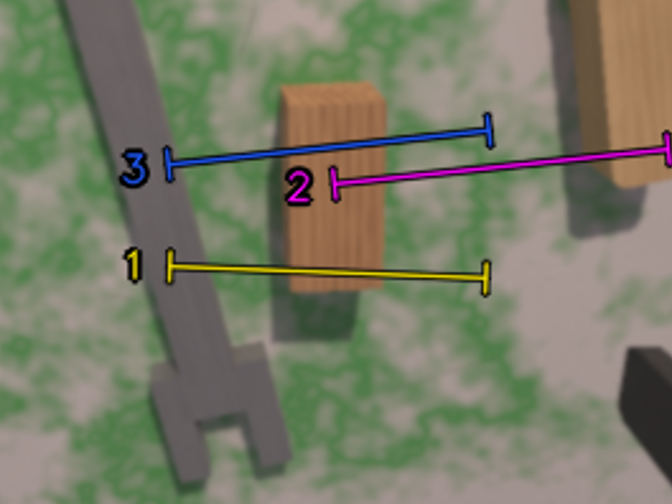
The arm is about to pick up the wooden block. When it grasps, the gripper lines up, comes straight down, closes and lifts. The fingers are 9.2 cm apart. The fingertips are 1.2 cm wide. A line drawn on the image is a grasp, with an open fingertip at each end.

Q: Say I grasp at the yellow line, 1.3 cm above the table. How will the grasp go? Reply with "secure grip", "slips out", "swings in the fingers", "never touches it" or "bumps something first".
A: secure grip
